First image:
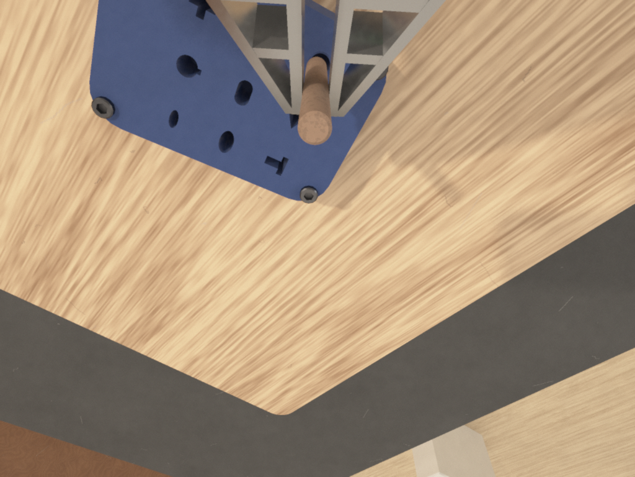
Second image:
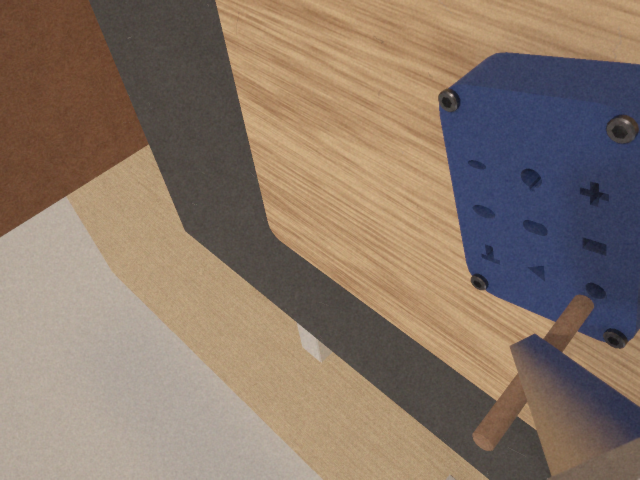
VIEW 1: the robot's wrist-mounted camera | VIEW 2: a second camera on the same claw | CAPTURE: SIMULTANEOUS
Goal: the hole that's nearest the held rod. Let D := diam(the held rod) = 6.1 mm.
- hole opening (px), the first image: [319, 64]
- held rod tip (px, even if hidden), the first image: [316, 67]
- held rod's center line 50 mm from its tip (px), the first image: [315, 118]
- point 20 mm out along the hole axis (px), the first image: [319, 82]
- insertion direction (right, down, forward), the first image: [0.02, -0.60, 0.80]
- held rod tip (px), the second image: [584, 301]
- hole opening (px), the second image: [594, 292]
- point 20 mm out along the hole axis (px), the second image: [559, 335]
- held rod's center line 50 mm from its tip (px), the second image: [495, 424]
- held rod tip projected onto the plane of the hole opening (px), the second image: [594, 289]
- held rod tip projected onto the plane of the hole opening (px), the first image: [316, 63]
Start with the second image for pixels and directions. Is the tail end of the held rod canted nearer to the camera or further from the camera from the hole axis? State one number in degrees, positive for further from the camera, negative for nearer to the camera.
-2
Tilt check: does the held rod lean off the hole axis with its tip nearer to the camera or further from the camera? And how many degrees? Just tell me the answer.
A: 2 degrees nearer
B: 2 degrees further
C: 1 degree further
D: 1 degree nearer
B
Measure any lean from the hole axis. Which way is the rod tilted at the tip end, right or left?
Left
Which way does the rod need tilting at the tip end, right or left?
Right
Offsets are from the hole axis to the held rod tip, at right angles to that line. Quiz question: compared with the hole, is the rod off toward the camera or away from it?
Toward it
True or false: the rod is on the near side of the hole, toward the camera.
True
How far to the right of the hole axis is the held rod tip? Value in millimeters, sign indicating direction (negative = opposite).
0
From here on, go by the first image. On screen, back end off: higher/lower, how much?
Higher, 3°
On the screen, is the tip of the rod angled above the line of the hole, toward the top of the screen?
No
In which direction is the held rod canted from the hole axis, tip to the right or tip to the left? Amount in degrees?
0 degrees
